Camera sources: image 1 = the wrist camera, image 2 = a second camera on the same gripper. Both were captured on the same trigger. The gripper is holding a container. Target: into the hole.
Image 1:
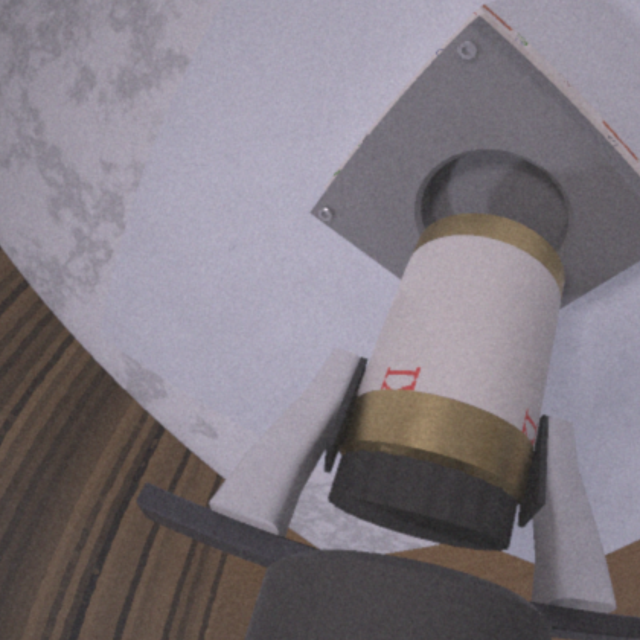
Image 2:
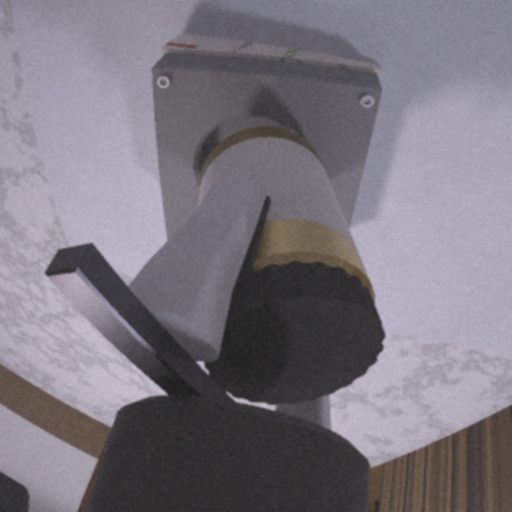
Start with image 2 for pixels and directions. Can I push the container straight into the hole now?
Not yet. Swing the container's tail end 10° to the left and 5° away from the viewer, pivoting on its leading end. Shift the container 3.7 mm to the left and 6.7 mm away from the viewer. Then slide it straight in.
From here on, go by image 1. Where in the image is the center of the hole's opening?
(492, 221)
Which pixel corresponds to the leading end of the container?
(490, 264)
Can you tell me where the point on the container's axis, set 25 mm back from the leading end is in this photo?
(472, 323)
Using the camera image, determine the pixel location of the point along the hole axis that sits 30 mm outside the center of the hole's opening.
(477, 274)
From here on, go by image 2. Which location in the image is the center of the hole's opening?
(254, 171)
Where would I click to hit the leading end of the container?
(261, 180)
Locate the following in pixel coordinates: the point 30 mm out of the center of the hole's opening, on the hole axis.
(247, 212)
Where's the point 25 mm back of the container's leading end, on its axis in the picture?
(268, 215)
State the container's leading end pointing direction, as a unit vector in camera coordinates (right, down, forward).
[-0.24, -0.61, 0.75]
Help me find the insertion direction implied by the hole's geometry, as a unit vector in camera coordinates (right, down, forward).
[-0.04, -0.67, 0.75]
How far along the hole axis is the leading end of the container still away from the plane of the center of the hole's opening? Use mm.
15.6 mm
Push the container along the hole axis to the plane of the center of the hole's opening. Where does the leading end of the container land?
(265, 160)
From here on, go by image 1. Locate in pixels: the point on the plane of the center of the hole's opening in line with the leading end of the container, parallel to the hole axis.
(496, 239)
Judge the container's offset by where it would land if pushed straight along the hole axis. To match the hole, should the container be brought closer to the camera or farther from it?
Closer
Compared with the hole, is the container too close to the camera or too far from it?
Too far
